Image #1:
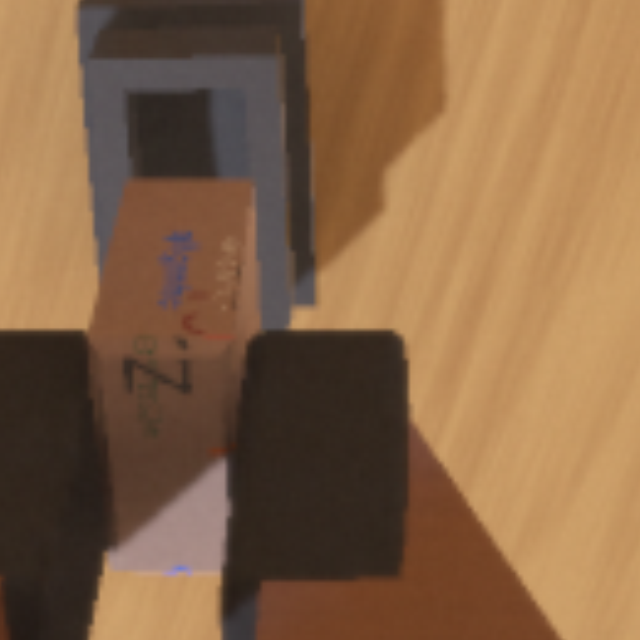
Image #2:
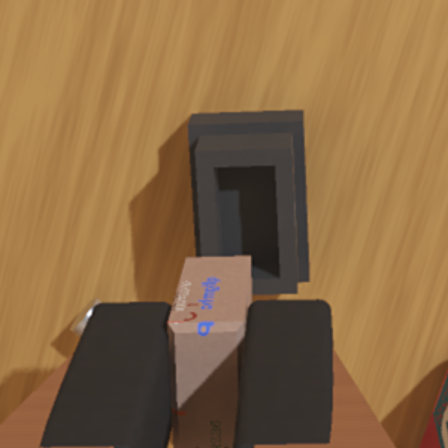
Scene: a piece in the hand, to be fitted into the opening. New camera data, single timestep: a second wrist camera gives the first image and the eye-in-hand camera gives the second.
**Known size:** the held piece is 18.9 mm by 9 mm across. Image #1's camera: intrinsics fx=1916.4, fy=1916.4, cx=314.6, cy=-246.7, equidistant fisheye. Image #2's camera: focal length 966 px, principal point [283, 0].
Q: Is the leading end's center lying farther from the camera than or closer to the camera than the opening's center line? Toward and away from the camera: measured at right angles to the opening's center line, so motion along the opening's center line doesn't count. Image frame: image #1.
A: Closer
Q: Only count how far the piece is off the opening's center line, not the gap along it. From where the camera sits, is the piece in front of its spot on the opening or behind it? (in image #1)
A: in front
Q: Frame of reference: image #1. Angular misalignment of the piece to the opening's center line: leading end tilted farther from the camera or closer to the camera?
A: Closer
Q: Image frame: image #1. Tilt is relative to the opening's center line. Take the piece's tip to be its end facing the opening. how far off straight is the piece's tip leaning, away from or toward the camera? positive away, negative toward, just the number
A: -5°
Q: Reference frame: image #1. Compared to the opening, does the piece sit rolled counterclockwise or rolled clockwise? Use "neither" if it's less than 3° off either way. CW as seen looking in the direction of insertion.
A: neither
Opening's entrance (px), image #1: [191, 198]
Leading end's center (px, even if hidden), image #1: [197, 287]
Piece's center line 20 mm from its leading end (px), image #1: [171, 446]
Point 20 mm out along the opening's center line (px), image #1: [171, 304]
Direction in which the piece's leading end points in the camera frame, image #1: [0.03, -0.26, 0.96]
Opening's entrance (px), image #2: [247, 223]
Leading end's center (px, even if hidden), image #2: [220, 318]
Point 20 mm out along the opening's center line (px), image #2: [239, 280]
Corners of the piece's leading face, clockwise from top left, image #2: [193, 261], [244, 259], [248, 375], [197, 376]
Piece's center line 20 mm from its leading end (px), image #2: [209, 390]
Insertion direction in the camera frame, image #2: [0.02, -0.19, 0.98]
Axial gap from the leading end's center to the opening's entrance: 24 mm
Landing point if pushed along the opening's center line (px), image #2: [232, 244]
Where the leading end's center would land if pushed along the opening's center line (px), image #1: [219, 159]
